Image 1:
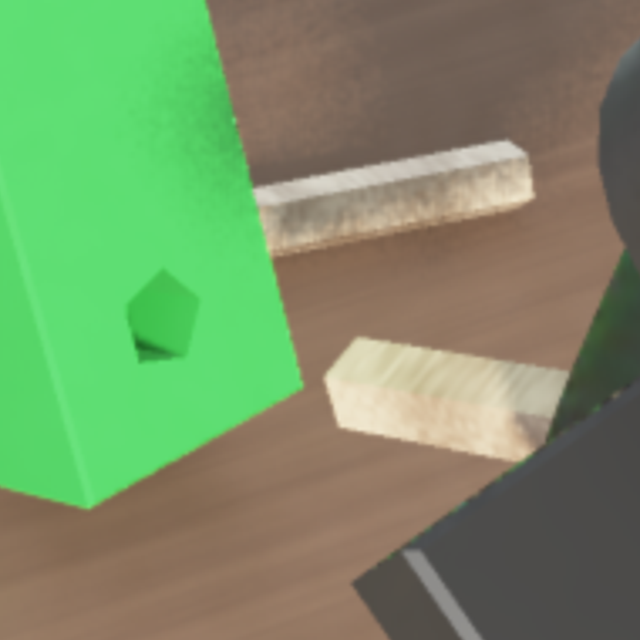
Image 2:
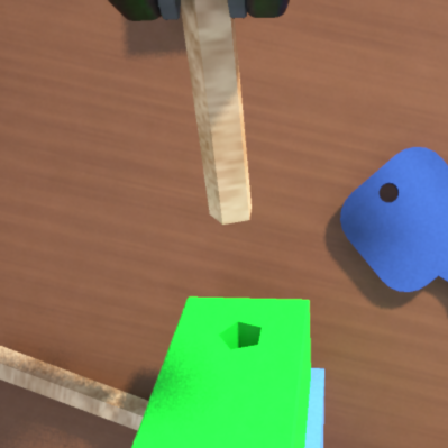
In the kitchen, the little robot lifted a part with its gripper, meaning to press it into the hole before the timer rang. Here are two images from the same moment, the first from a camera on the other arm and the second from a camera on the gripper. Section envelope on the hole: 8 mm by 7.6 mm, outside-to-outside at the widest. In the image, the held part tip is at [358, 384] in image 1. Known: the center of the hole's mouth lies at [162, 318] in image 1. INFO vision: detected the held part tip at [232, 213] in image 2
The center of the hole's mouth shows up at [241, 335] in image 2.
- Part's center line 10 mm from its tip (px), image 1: [452, 400]
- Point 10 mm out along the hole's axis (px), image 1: [243, 332]
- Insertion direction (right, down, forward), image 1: [-0.62, -0.10, 0.78]
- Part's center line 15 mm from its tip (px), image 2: [221, 118]
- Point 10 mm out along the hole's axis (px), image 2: [235, 289]
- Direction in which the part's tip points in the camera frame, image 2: [0.02, 0.77, 0.64]
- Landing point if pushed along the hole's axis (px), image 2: [244, 326]
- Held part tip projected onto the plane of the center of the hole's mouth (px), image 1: [168, 350]
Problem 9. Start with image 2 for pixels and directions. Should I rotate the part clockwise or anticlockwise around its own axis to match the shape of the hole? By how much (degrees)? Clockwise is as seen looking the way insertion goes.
4° clockwise
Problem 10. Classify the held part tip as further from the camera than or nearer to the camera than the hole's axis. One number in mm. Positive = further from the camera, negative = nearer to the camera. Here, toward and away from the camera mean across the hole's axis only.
2.5
